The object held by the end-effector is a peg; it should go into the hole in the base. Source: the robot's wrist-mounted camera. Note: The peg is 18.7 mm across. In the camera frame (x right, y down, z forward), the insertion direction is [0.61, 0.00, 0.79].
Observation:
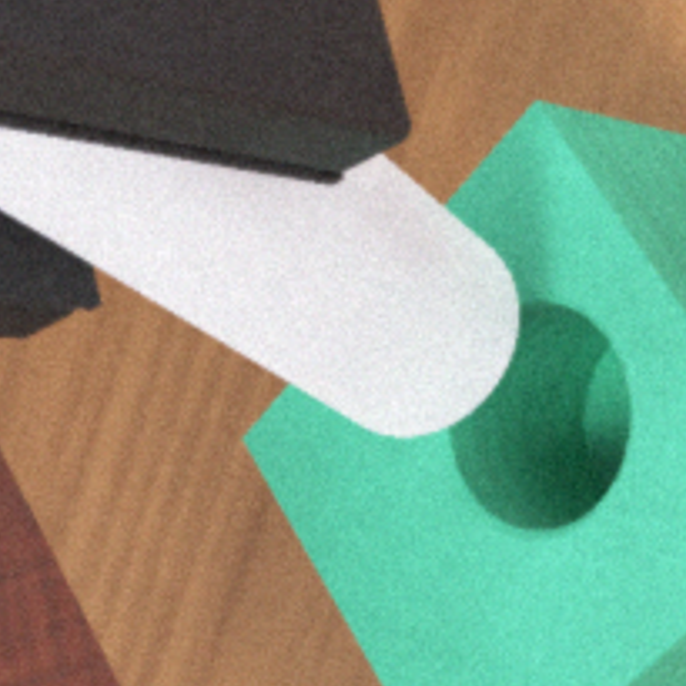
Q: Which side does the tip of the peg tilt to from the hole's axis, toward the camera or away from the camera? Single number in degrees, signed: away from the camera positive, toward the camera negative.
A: +12

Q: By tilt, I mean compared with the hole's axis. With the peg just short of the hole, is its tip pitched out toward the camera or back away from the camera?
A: Back away from the camera

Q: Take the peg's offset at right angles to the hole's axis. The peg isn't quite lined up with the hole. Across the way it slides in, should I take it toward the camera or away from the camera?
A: toward

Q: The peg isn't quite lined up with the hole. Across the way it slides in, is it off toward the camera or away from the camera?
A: away

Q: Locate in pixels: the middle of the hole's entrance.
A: (531, 416)

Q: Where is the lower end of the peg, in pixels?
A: (429, 338)

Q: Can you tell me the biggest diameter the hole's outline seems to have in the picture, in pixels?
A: 230 px

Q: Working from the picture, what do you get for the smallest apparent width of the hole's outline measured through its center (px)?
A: 182 px

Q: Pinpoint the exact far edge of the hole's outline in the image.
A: (443, 410)

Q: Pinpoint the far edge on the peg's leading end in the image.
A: (356, 331)

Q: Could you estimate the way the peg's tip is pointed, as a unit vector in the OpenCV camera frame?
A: [0.40, 0.27, 0.87]

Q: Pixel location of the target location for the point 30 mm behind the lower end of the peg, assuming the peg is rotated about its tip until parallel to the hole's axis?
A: (165, 319)

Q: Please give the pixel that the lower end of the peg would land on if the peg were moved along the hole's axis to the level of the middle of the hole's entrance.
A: (486, 342)
